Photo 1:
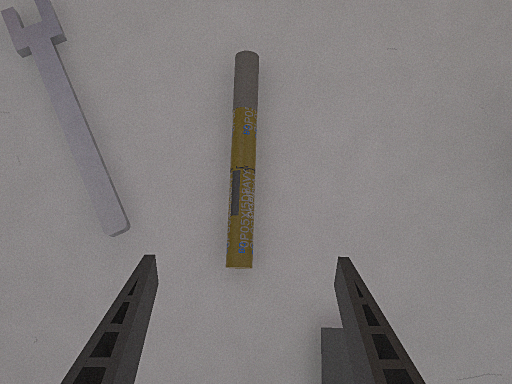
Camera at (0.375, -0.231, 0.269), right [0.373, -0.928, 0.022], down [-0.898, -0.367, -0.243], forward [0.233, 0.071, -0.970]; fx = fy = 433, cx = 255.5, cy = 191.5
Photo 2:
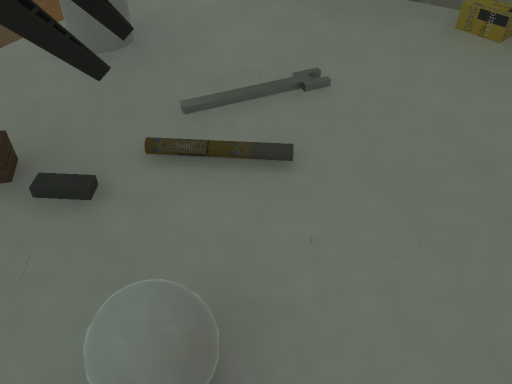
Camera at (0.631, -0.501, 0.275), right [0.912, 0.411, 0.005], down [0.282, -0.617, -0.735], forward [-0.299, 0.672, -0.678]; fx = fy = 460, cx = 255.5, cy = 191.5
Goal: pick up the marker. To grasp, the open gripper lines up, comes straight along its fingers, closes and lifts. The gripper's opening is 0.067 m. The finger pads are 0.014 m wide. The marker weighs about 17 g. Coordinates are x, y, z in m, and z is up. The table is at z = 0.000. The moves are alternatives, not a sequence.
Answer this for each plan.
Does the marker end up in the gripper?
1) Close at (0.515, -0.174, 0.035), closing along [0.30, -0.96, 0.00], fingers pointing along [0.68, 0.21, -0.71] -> No.
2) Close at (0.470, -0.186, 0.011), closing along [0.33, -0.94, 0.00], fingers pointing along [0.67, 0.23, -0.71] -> Yes.
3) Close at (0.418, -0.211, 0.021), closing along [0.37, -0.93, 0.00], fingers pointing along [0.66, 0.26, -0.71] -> No.
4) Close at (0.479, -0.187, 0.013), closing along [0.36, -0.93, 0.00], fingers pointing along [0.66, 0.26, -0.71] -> Yes.
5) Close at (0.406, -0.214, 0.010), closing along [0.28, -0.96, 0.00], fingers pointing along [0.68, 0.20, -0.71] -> Yes.
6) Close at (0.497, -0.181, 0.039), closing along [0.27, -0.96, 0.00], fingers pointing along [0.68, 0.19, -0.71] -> No.
